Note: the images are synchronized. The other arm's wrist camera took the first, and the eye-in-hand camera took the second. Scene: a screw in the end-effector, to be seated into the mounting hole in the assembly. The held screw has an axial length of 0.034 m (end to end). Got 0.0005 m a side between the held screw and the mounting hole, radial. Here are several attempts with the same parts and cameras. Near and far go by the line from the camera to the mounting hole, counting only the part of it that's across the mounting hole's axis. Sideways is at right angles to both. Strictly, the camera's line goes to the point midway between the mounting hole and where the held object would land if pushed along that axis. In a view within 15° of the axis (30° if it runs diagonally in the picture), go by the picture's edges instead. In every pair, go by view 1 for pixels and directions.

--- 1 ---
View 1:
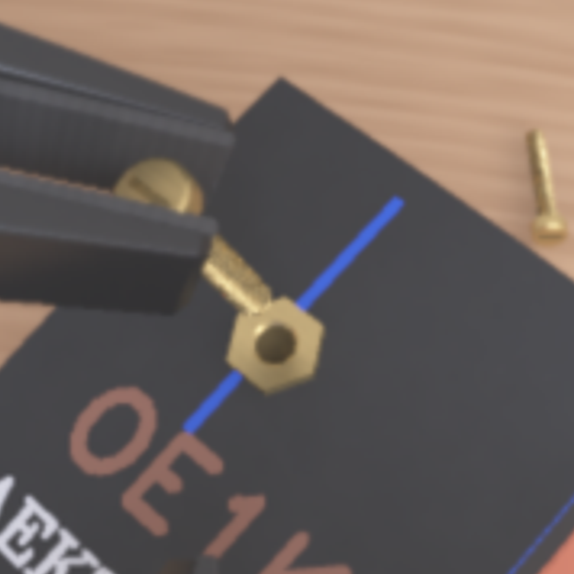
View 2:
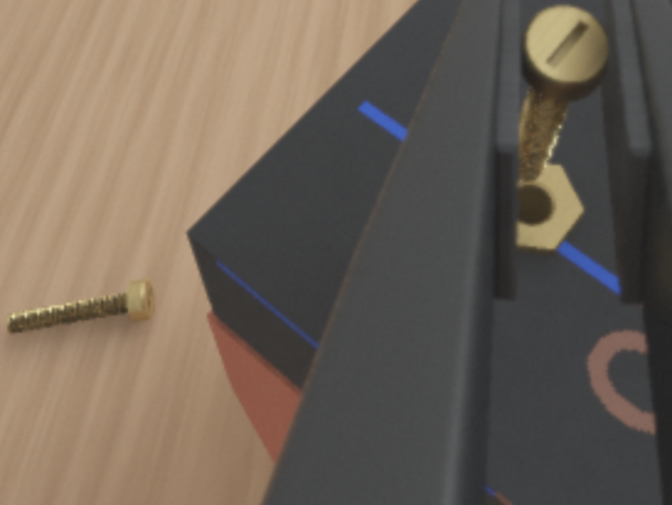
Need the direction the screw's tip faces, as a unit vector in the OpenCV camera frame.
[0.29, 0.22, 0.93]

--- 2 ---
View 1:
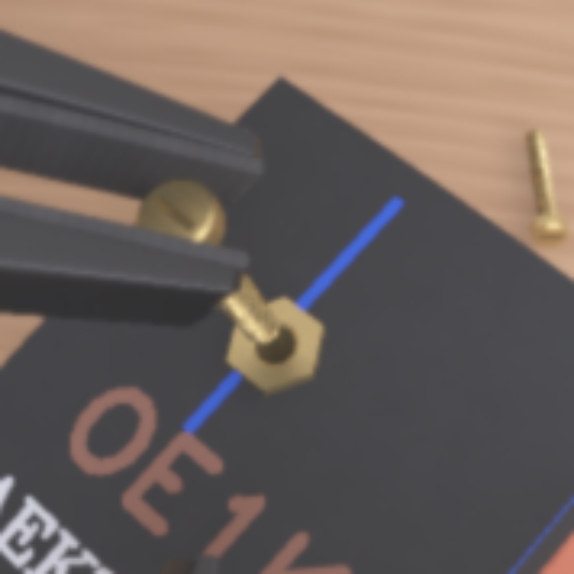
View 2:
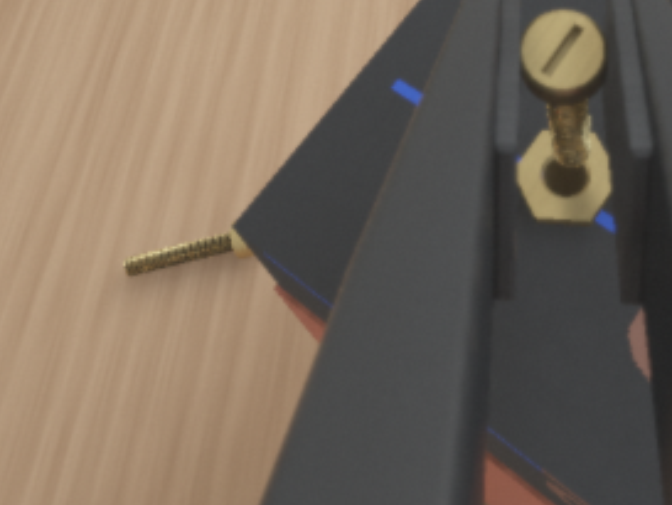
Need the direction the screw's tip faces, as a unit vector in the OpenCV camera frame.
[0.25, 0.27, 0.93]

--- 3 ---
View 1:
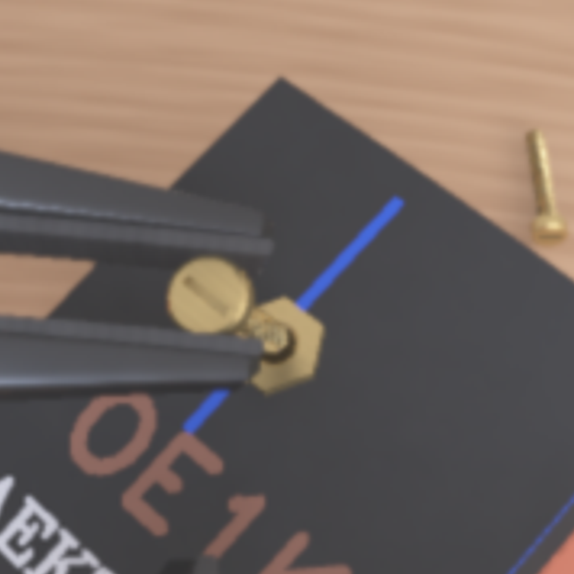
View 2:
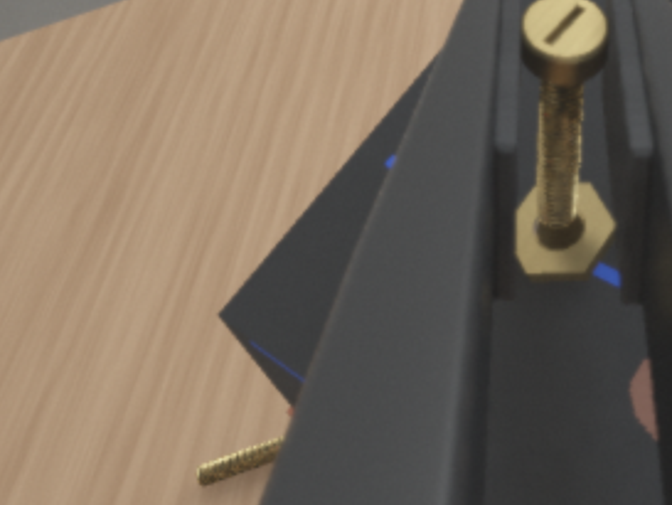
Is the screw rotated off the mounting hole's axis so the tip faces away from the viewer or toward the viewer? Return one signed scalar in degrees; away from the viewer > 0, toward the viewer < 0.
+12
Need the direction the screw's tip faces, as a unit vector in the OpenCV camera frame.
[0.17, 0.03, 0.98]

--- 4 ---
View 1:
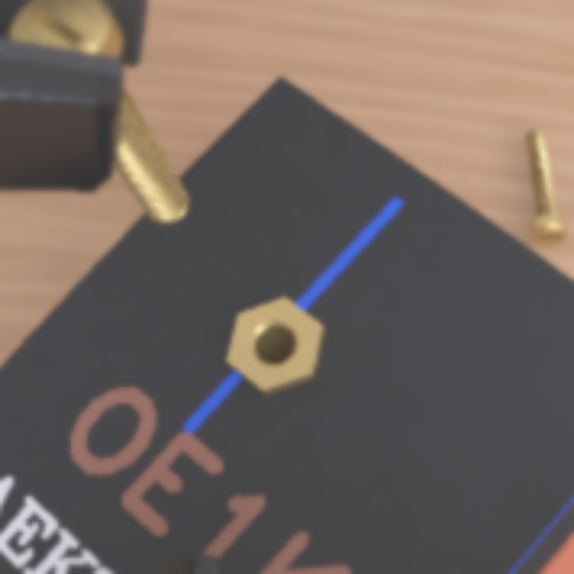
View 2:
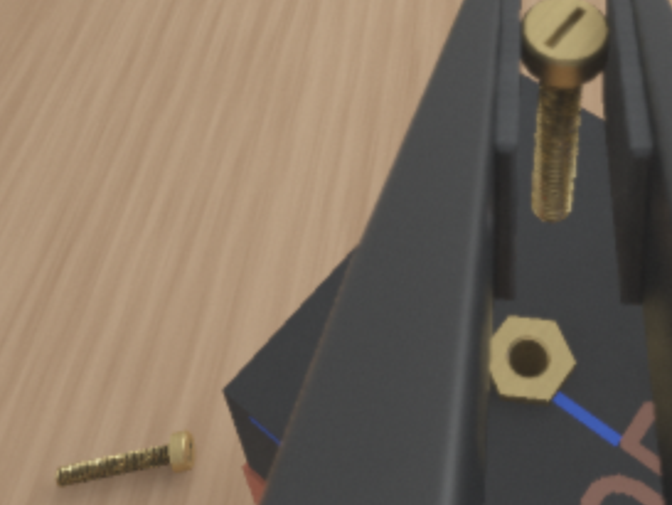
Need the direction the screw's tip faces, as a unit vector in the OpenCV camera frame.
[0.18, 0.27, 0.95]

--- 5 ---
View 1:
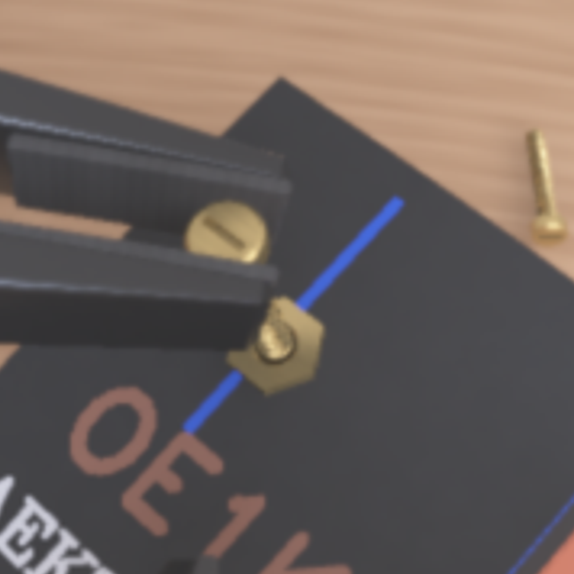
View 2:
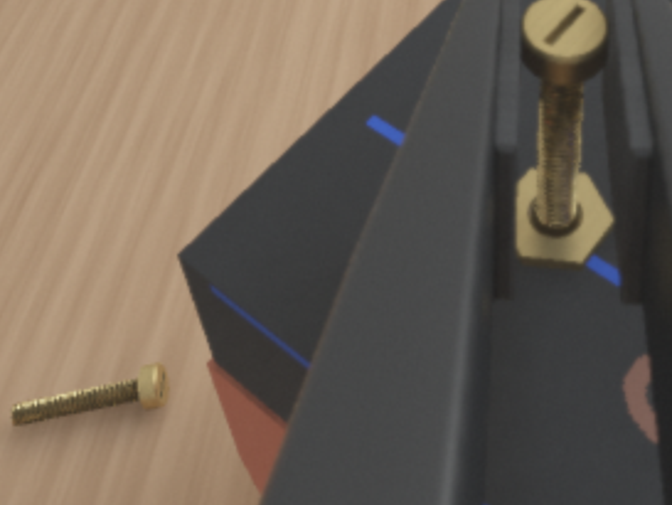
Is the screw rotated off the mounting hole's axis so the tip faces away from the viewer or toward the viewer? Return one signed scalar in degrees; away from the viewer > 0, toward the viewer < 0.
0
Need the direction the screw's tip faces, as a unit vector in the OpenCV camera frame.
[0.14, 0.28, 0.95]

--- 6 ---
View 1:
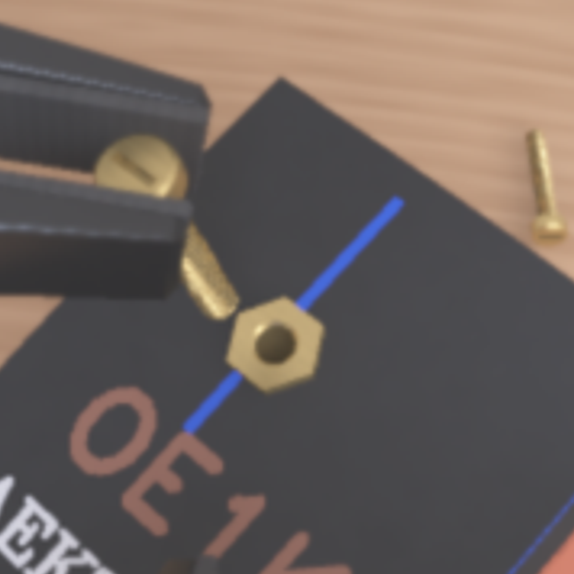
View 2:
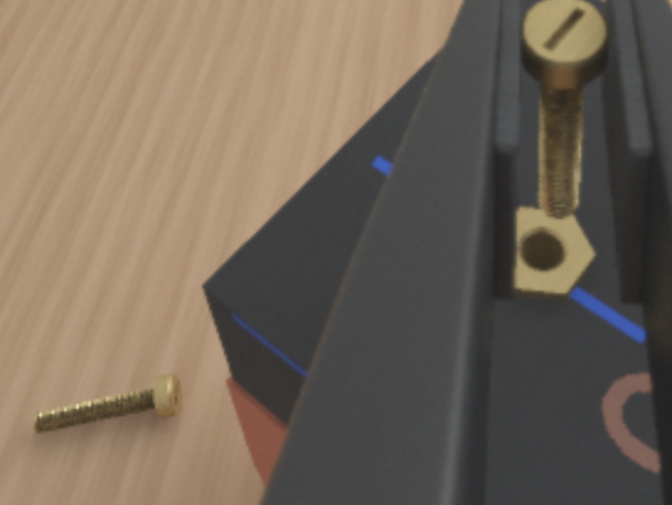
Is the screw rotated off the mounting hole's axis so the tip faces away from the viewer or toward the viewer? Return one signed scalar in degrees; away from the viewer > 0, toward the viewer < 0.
-2
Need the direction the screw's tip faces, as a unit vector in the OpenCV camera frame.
[0.20, 0.29, 0.94]
